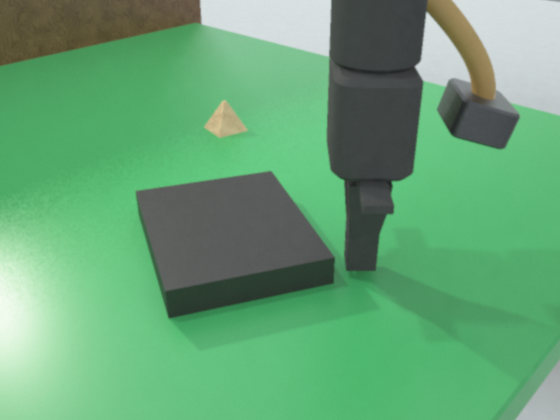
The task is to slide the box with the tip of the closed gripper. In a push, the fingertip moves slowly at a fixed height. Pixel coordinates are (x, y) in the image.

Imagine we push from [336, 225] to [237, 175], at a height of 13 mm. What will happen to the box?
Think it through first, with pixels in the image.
In the image, it goes mostly left.
The center of mass is at [227, 233].
The push's line passes above the center of mass.
Pushing left, above the center of mass, turns it counterclockwise.
Answer: It slides, and turns counterclockwise by about 20° (seen from above).
